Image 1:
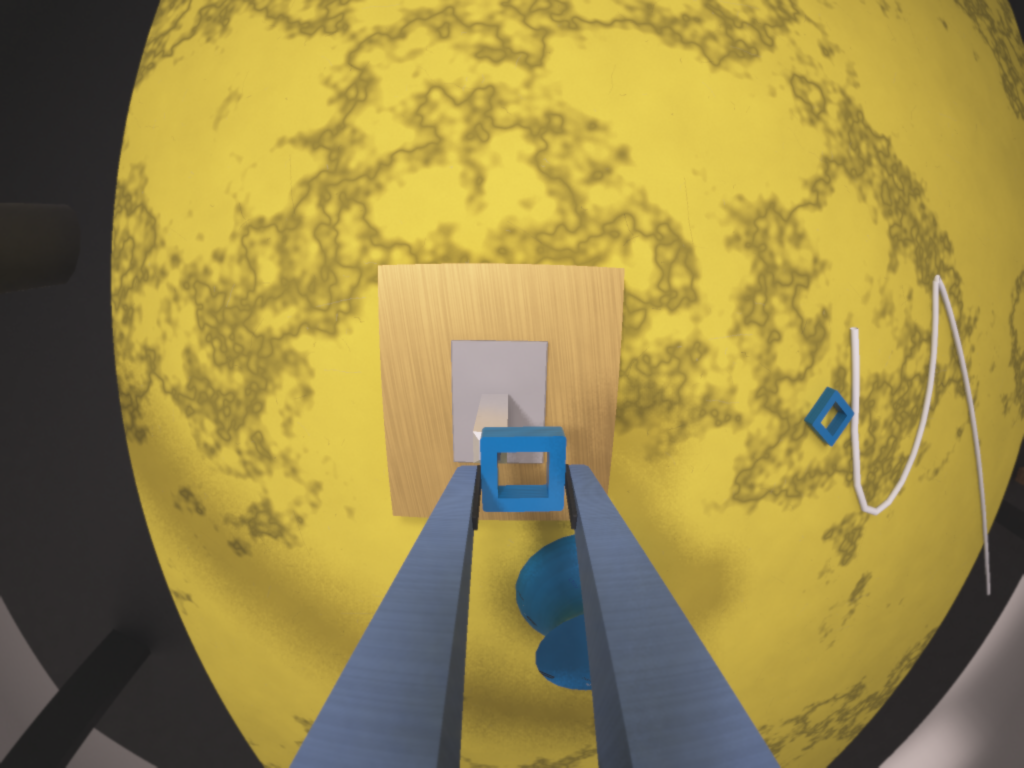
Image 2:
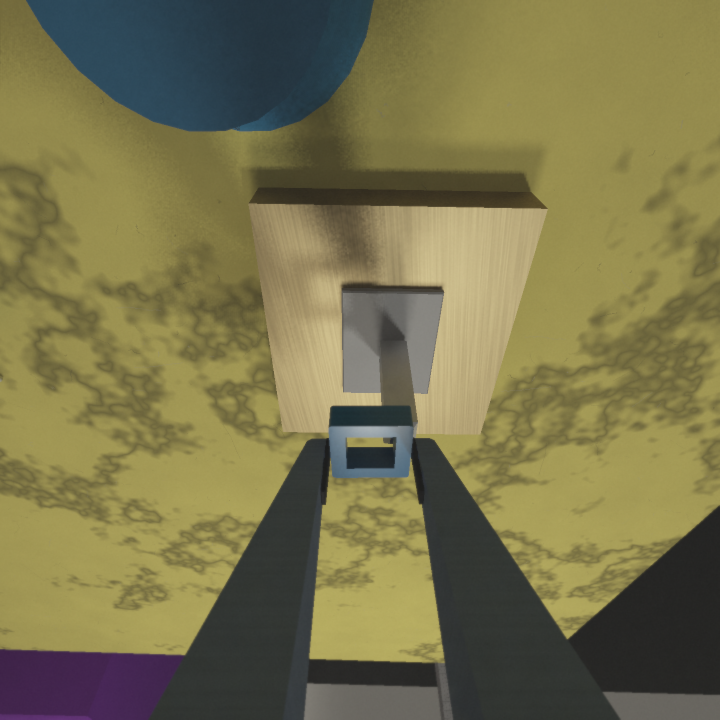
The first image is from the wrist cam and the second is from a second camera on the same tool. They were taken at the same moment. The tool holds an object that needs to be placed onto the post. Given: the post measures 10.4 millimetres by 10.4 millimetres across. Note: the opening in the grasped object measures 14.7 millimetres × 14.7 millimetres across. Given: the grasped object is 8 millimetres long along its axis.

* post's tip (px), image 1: [489, 450]
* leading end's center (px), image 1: [522, 463]
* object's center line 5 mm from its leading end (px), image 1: [522, 470]
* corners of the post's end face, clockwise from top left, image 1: [479, 440], [500, 440], [500, 460], [479, 460]
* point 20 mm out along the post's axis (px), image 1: [486, 480]
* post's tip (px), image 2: [400, 437]
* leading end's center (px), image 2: [370, 431]
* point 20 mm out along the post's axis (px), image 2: [405, 492]
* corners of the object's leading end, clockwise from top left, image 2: [329, 404], [411, 404], [406, 456], [333, 456]
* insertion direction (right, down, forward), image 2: [0.00, -0.63, 0.78]
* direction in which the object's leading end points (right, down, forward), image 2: [0.00, -0.63, 0.78]
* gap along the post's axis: 1 mm
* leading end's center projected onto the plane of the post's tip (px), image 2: [370, 429]
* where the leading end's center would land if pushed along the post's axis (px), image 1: [522, 462]

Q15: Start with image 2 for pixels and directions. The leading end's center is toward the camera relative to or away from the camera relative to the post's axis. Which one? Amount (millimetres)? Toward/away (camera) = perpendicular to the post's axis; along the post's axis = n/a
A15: 5 mm toward

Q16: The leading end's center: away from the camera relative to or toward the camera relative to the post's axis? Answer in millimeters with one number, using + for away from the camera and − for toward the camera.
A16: -5

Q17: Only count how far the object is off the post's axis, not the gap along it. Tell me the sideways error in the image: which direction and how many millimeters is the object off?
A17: Left, 9 mm

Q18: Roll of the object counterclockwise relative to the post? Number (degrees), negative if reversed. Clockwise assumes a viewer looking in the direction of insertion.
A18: 1

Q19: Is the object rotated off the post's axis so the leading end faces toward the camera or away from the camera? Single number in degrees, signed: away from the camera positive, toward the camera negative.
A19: 0

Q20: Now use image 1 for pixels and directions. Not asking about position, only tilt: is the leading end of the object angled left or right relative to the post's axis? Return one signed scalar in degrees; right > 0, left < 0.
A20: 0
